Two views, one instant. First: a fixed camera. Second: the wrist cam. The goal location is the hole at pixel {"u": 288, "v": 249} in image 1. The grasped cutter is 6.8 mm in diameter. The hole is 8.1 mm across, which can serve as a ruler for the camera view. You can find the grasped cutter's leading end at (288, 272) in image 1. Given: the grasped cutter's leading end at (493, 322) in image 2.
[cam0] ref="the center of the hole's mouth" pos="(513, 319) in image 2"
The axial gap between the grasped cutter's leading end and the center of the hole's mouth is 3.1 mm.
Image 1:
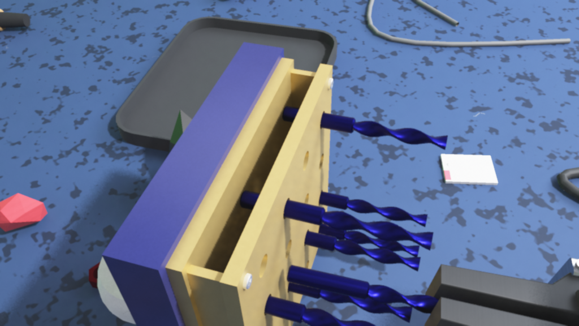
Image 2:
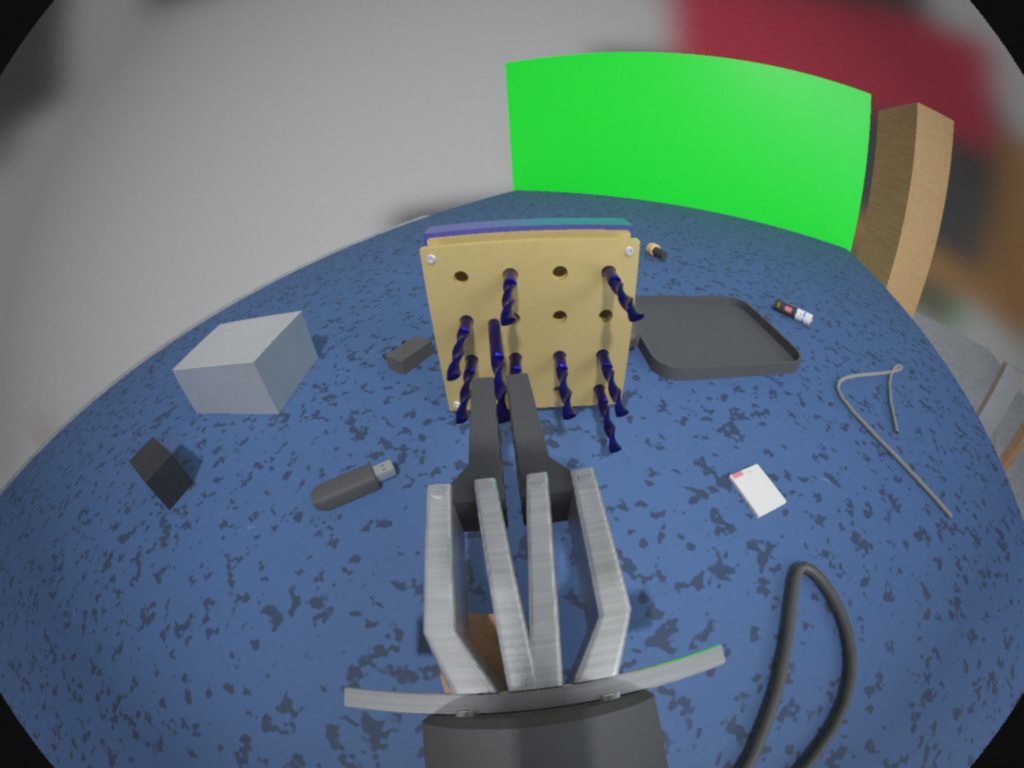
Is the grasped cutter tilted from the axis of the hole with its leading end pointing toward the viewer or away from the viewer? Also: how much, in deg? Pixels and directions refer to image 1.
toward, 8°
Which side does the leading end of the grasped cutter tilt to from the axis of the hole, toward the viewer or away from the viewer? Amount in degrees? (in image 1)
toward, 8°
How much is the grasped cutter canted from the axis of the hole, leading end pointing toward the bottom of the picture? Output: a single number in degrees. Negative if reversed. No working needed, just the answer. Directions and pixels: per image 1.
1
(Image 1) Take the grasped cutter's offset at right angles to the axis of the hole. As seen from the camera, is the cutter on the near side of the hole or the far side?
near
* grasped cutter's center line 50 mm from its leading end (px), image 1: (416, 301)
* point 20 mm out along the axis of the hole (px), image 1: (337, 261)
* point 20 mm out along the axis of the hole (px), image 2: (512, 337)
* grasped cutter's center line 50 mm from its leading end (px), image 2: (500, 386)
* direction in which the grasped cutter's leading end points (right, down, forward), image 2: [-0.10, -0.68, 0.73]
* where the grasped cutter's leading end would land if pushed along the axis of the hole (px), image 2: (494, 320)
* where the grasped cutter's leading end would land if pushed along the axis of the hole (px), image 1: (280, 271)
